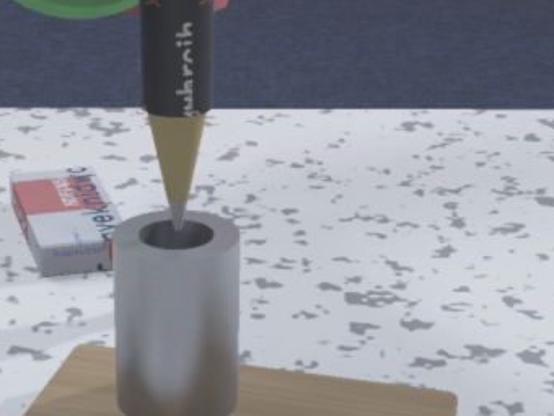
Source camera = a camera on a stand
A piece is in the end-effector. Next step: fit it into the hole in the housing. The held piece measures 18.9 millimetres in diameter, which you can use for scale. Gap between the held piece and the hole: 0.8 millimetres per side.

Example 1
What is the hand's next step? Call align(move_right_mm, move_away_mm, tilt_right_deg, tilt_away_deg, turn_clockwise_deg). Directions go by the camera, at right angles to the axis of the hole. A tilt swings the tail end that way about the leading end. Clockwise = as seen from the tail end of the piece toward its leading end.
align(-0.5, -0.8, 0, 0, 0)
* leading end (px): [178, 229]
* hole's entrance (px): [176, 234]
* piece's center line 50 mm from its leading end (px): [176, 47]
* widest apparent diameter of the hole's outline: 76 px
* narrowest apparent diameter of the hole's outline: 30 px
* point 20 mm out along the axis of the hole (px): [175, 164]
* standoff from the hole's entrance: 1.0 mm
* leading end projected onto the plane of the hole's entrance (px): [178, 233]
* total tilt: 0°
